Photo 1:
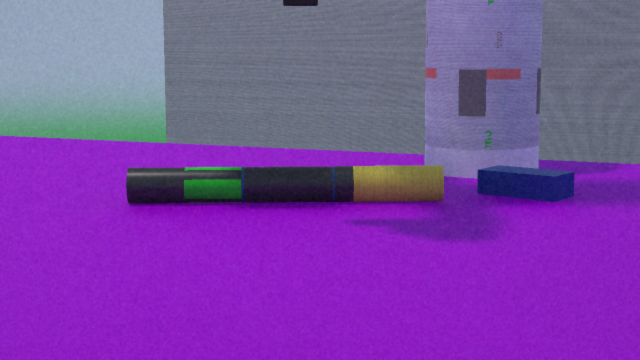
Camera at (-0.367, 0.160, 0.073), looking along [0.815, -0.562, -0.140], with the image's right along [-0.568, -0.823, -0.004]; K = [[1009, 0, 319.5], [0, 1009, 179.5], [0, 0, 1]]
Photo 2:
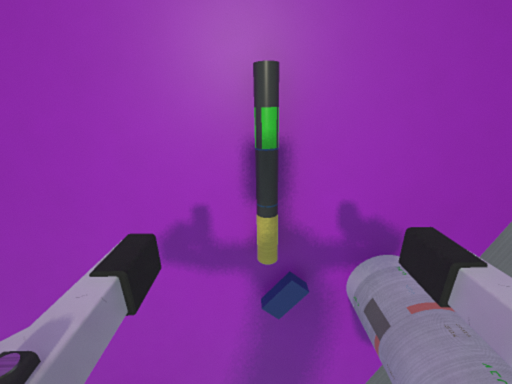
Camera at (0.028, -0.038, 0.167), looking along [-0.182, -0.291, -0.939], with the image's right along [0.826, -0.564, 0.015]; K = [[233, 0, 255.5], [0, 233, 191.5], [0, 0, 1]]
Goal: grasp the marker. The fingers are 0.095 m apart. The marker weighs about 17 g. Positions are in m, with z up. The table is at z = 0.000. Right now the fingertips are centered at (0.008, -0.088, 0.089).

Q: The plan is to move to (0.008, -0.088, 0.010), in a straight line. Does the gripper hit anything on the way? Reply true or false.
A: false

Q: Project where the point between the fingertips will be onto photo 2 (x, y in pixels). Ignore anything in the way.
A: (268, 185)

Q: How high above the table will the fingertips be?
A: 0.010 m

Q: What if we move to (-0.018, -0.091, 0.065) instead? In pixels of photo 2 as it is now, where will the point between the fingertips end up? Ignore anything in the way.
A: (237, 251)

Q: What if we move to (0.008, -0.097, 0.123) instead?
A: (314, 348)
